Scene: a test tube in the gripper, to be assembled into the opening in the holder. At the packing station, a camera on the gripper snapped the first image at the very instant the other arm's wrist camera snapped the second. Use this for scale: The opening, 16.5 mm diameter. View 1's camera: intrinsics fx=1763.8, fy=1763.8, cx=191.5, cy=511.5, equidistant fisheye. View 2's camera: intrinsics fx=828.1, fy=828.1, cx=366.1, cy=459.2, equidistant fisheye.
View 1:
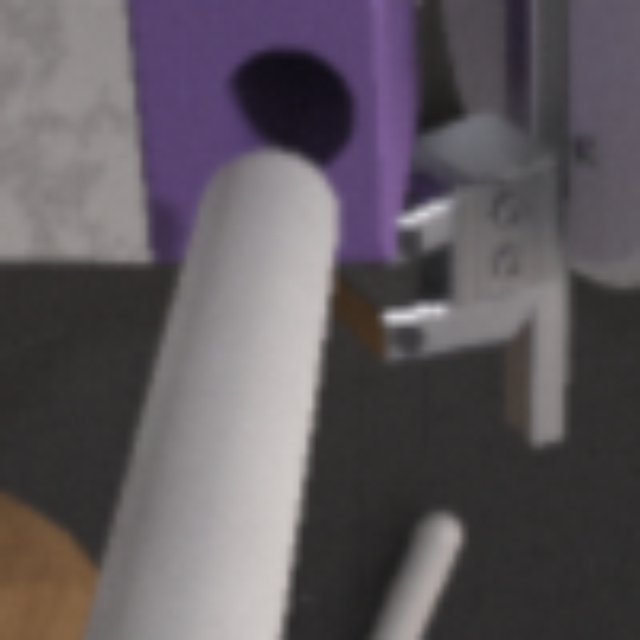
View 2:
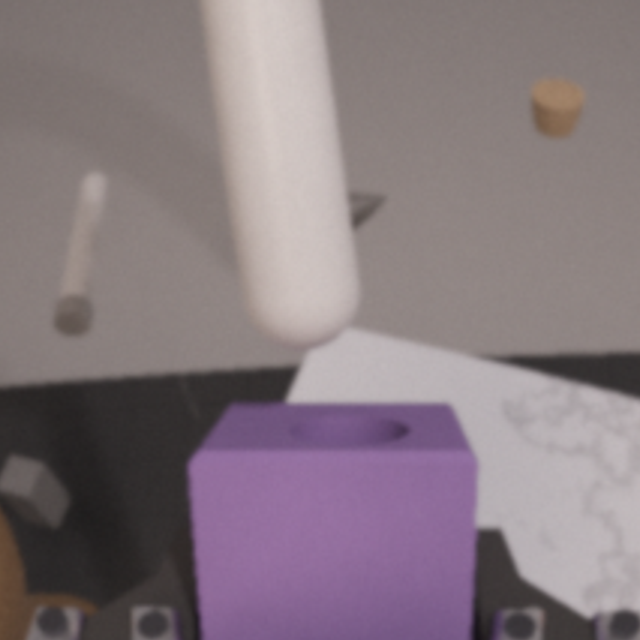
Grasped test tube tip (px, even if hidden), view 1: (274, 187)
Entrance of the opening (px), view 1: (287, 112)
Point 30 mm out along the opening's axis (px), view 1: (254, 202)
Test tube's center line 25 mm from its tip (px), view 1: (251, 301)
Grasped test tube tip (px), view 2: (309, 348)
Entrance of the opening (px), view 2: (349, 429)
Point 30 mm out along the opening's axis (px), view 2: (349, 208)
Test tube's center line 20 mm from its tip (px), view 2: (287, 201)
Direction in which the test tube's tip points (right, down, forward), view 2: [0.13, 0.95, 0.30]
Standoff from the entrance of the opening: 11.2 mm
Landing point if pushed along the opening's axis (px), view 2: (310, 428)
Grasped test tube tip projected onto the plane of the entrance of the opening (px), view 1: (286, 154)
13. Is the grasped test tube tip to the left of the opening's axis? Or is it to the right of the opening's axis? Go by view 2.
Left
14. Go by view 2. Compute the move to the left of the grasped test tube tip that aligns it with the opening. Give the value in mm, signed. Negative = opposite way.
-5.4
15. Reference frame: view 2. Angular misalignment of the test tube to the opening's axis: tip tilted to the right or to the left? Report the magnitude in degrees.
8 degrees right
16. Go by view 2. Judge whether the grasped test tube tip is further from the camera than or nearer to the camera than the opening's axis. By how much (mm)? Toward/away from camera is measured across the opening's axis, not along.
0.7 mm further
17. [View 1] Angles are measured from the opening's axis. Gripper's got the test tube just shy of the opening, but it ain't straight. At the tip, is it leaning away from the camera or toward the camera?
Toward
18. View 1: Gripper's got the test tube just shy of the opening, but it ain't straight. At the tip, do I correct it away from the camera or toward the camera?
Away
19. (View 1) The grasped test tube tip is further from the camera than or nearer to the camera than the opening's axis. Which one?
Further
